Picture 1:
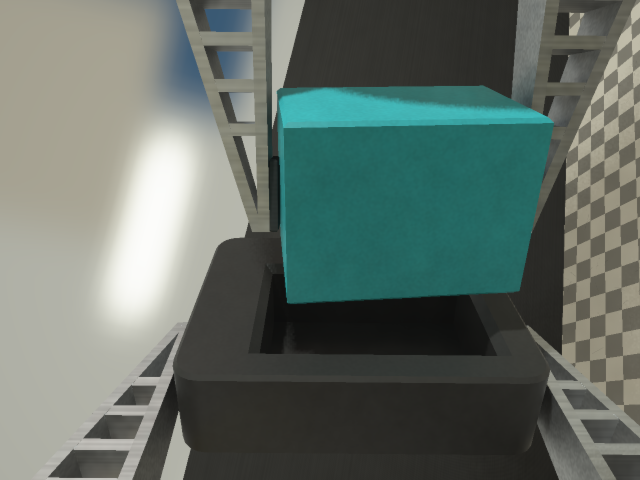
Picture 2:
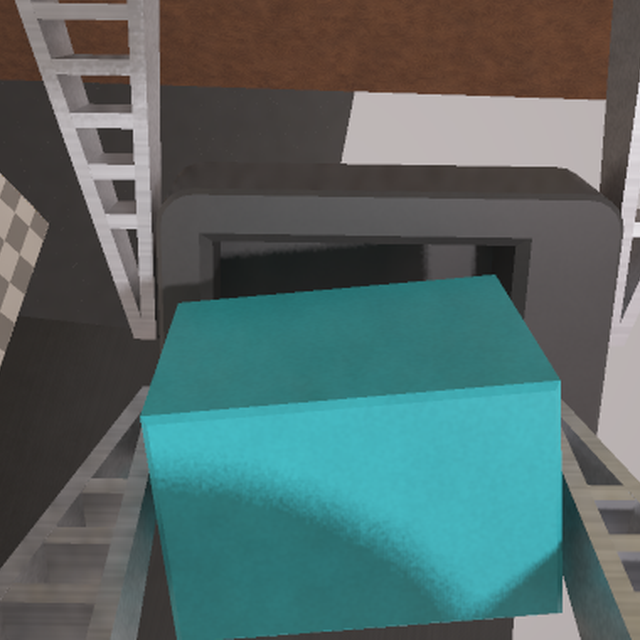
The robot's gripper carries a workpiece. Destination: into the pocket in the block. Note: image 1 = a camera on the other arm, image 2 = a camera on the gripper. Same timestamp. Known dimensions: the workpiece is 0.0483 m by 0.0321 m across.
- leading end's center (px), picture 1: (388, 262)
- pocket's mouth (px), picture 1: (372, 303)
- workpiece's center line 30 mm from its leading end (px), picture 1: (397, 134)
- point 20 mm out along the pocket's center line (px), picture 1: (377, 226)
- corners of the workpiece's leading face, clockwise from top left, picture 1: (283, 237), (462, 230), (513, 292), (291, 304)
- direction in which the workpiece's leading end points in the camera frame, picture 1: [-0.01, 0.89, 0.45]
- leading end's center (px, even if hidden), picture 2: (344, 381)
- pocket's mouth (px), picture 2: (361, 342)
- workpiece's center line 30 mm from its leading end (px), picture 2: (356, 489)
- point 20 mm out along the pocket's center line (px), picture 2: (370, 399)
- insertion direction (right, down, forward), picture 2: [0.00, -0.30, 0.95]
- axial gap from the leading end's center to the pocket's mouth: 9.8 mm
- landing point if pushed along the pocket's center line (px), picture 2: (341, 355)
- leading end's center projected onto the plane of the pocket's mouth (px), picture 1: (385, 298)
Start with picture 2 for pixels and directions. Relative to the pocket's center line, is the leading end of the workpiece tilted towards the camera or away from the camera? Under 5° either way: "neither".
neither
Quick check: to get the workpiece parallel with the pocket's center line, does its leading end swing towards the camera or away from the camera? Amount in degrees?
0°
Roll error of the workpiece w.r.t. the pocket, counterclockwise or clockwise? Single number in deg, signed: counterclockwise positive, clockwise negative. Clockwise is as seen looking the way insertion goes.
6
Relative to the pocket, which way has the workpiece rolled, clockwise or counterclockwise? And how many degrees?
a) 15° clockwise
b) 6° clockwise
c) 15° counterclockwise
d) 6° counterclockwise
d
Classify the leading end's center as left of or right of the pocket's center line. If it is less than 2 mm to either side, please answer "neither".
left
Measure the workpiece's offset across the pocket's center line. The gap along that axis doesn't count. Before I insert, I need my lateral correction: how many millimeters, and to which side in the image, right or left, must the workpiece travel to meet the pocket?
3.6 mm, right
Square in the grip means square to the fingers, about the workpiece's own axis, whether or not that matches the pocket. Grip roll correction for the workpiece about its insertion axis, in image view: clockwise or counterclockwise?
clockwise
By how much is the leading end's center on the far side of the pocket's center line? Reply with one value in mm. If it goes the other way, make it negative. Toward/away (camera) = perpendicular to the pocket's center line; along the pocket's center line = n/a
1.8
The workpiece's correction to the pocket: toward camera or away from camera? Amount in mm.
Toward camera, 1.8 mm.
